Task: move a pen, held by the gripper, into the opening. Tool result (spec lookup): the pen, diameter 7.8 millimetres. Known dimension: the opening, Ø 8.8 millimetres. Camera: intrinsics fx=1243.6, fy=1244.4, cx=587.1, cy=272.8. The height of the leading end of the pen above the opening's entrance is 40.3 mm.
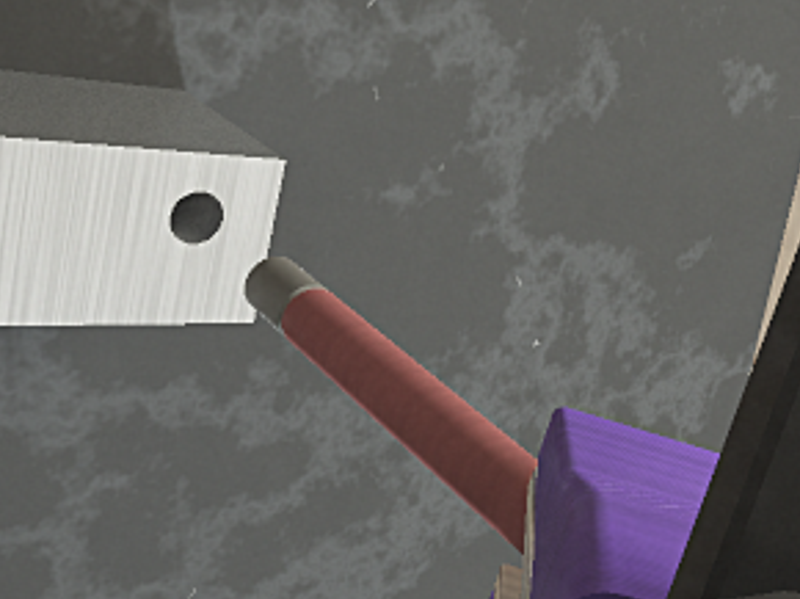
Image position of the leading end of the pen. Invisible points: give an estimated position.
[269, 281]
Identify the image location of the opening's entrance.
[196, 218]
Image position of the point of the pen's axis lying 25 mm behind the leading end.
[362, 361]
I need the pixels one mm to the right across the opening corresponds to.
6.3
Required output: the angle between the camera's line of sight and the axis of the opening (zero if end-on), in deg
29.9°
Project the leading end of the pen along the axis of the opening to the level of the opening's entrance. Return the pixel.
[155, 183]
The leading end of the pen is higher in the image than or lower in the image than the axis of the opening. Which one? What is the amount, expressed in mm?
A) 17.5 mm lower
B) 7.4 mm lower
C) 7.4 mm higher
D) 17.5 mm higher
C
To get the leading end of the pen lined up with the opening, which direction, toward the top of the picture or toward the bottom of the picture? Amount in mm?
down, 7.4 mm
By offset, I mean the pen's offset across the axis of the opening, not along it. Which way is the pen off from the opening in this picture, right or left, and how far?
Left, 5.5 mm
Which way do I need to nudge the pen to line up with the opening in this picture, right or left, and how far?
Right, 5.5 mm
